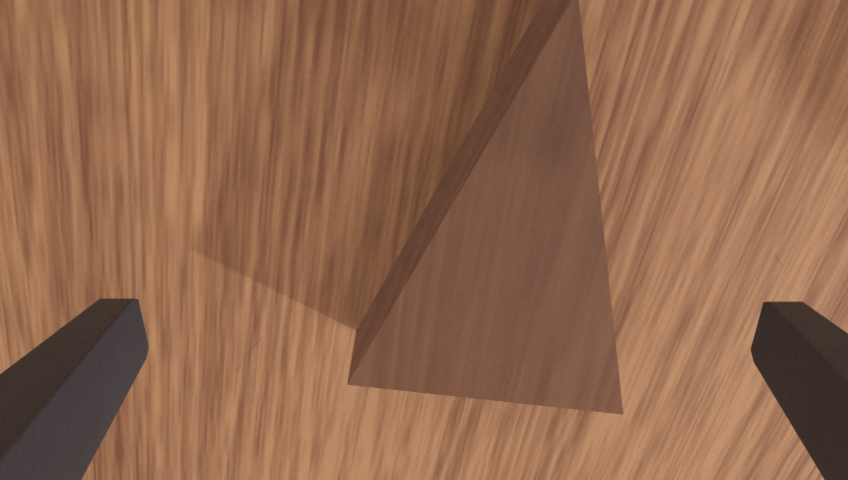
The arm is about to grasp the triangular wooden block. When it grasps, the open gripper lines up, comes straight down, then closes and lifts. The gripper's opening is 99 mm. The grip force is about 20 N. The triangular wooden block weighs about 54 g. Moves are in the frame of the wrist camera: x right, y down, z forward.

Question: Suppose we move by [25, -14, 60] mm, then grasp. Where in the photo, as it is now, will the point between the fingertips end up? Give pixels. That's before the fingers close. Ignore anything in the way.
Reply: [539, 237]

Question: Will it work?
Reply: Yes

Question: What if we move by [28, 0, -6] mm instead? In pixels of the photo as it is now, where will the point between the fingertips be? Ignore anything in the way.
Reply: [633, 329]

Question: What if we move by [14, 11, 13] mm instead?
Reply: [523, 376]

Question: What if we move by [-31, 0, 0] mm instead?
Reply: [259, 327]
